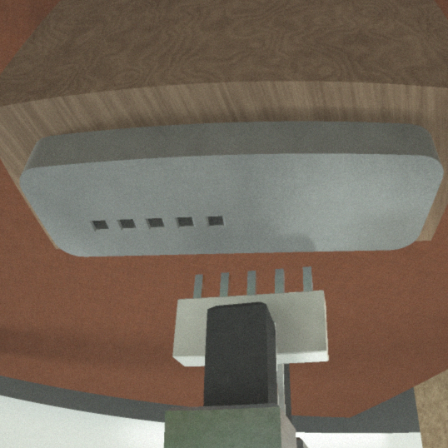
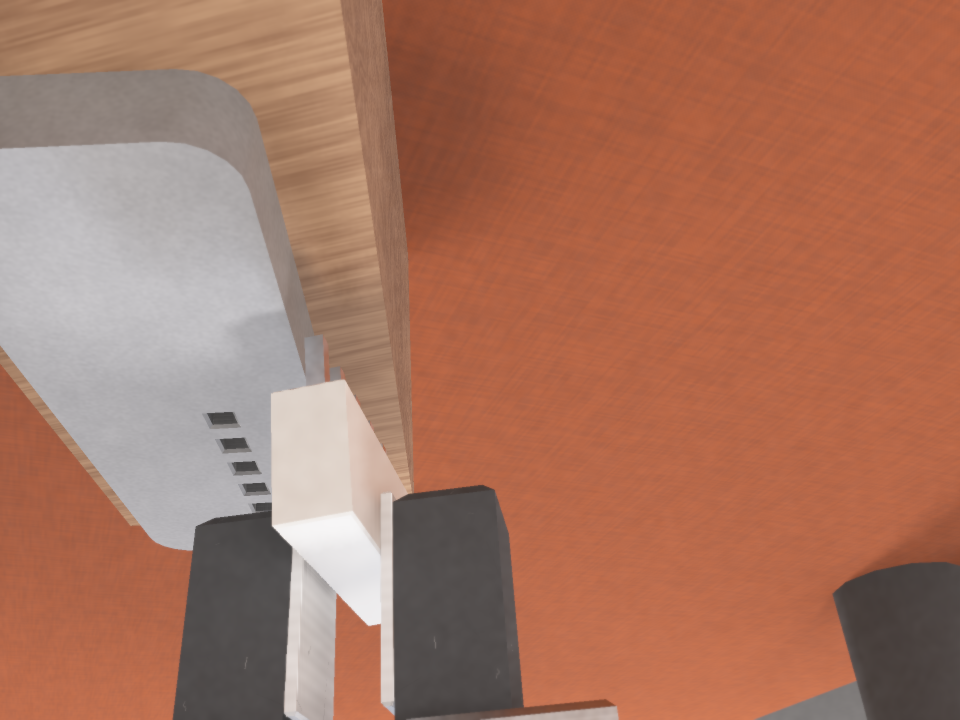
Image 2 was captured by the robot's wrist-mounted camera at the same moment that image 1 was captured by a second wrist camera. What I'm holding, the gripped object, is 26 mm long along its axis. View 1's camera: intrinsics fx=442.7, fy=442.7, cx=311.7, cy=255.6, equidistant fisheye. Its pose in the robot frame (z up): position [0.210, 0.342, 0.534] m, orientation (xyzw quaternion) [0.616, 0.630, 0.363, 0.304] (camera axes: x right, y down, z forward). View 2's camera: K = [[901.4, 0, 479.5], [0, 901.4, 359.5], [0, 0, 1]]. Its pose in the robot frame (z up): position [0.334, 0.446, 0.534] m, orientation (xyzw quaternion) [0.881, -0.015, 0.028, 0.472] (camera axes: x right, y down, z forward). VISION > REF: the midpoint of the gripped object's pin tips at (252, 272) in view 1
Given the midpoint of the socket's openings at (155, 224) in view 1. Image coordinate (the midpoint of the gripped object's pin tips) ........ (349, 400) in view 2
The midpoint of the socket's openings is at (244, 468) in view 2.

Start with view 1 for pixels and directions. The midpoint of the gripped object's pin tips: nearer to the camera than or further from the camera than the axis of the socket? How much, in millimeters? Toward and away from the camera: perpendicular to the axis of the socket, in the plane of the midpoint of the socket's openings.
15.5 mm further
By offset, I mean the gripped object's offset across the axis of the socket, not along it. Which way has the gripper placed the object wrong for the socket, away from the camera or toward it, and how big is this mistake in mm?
Away from the camera, 15.5 mm.
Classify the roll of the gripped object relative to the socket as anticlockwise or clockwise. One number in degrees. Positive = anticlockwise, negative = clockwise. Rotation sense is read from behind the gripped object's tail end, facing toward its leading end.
9
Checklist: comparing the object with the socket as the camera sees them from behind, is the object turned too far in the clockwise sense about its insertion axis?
No
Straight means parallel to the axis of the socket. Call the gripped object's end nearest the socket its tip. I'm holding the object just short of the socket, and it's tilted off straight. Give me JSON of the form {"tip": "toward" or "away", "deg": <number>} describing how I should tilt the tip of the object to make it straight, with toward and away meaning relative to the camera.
{"tip": "away", "deg": 4}
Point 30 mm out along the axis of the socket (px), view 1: (140, 329)
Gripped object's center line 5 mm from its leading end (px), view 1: (252, 288)
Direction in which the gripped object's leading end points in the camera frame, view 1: [-0.03, -0.87, 0.50]
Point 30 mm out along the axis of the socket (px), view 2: (228, 650)
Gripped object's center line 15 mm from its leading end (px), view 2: (355, 496)
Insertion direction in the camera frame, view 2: [-0.06, -0.83, 0.55]
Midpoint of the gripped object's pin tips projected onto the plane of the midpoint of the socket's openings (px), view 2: (350, 383)
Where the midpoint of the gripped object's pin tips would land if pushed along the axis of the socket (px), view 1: (252, 264)
